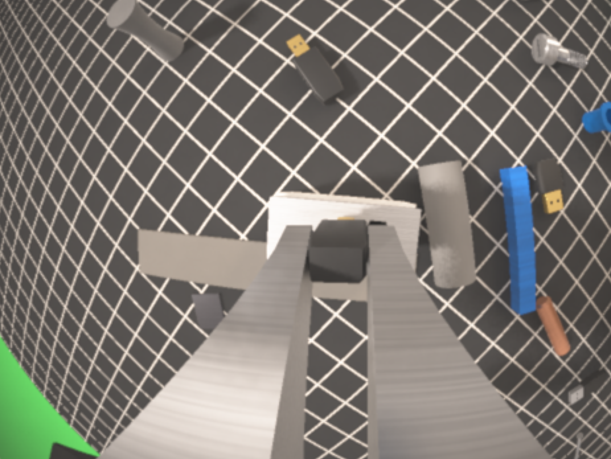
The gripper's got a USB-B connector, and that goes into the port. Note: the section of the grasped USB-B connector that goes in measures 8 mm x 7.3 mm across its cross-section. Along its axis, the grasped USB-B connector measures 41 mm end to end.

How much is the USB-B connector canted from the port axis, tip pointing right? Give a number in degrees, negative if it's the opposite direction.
+2
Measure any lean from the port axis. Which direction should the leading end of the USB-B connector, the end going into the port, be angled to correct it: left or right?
left
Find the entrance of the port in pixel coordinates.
[377, 231]
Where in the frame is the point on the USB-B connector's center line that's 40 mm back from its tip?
[336, 263]
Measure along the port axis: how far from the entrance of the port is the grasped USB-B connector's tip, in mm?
Hard to tell when looking along the axis: roughly 0 to 11 mm. A side view would settle it.
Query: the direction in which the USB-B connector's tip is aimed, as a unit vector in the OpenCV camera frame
[0.04, -0.21, 0.98]
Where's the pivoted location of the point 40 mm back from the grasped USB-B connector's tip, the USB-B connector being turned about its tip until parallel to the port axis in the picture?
[342, 247]
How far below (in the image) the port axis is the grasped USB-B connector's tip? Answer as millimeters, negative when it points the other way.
-1.8
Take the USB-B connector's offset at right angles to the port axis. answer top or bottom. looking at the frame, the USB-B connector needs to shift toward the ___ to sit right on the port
bottom
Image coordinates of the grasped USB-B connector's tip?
[345, 227]
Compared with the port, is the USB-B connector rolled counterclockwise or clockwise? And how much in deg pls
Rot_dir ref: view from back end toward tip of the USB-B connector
Counterclockwise, 5 degrees
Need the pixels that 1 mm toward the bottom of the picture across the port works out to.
2.7
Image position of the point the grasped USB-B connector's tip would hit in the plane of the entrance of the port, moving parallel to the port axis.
[345, 226]
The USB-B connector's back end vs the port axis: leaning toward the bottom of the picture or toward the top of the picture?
Down
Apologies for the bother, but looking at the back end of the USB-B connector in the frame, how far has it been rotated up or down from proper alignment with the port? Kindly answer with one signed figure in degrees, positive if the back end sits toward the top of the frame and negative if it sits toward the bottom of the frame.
-6°
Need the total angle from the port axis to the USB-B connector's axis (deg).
6 degrees
